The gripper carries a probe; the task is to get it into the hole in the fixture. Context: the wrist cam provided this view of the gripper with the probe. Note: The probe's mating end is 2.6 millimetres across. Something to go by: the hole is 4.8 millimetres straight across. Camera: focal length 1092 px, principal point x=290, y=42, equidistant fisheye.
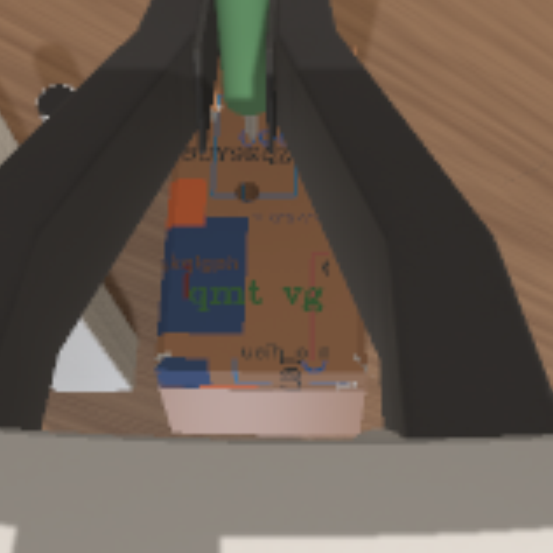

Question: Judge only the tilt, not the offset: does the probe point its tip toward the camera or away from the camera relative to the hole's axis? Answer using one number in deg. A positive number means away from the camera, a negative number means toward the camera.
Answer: 0
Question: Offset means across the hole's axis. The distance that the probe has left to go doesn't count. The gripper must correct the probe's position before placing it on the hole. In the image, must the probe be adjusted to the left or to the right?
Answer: To the left
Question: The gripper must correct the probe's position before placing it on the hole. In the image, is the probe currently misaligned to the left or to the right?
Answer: To the right
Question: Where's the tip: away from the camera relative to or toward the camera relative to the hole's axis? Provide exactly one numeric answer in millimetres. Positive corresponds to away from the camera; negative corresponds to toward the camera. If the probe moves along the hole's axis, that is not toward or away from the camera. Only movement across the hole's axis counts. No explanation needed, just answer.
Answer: +8.1
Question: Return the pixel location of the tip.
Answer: x=252, y=141
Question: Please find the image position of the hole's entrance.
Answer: x=247, y=191
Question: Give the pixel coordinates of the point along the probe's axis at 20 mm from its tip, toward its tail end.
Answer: x=248, y=79
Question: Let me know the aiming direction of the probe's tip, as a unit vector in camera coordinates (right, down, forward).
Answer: [0.01, 0.65, 0.76]
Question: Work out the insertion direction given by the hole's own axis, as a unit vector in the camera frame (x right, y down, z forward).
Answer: [0.01, 0.65, 0.76]
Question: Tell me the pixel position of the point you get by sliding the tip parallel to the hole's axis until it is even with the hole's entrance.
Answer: x=253, y=158
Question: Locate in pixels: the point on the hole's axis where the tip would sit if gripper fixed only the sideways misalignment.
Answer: x=246, y=174
